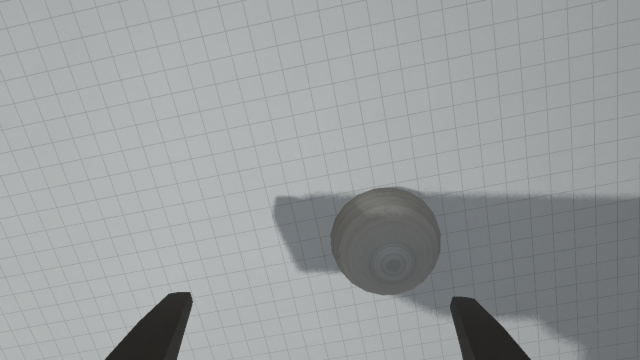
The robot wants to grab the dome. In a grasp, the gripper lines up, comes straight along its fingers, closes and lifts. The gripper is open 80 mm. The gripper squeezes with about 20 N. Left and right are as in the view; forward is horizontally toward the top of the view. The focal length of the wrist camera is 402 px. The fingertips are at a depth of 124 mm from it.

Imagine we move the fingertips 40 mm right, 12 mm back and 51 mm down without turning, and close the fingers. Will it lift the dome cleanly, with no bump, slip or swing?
Yes.

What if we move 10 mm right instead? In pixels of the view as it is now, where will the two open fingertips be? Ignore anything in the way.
(223, 297) and (483, 301)

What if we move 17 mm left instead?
(136, 296) and (395, 300)

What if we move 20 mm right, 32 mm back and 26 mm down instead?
(271, 332) and (476, 336)
